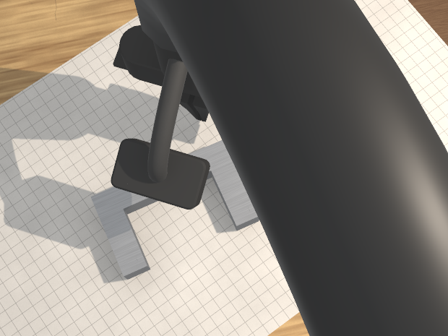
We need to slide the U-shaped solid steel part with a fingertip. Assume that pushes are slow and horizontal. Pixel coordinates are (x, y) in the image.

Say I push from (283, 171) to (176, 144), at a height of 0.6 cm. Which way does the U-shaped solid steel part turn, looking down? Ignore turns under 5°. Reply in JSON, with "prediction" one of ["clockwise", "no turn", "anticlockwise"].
{"prediction": "anticlockwise"}
